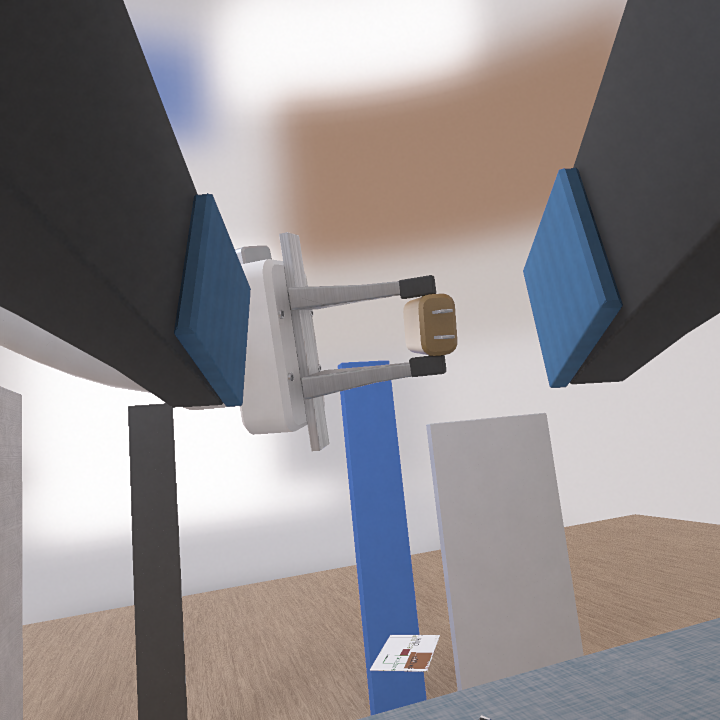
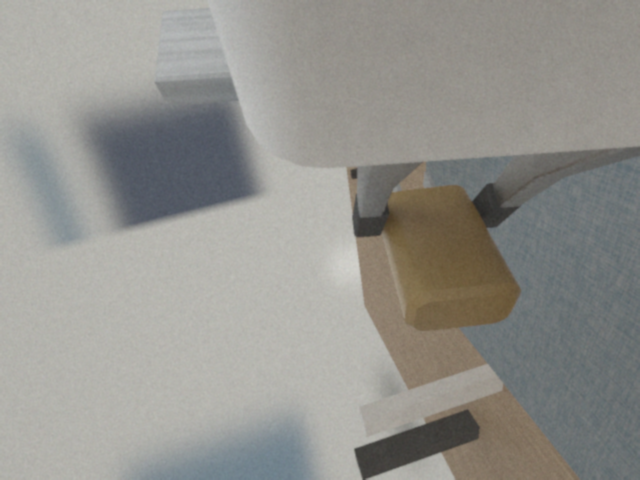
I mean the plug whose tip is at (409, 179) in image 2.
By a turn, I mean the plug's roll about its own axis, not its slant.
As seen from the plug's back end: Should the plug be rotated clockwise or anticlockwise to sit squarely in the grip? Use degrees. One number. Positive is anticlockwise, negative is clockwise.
-3

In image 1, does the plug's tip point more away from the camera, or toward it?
toward
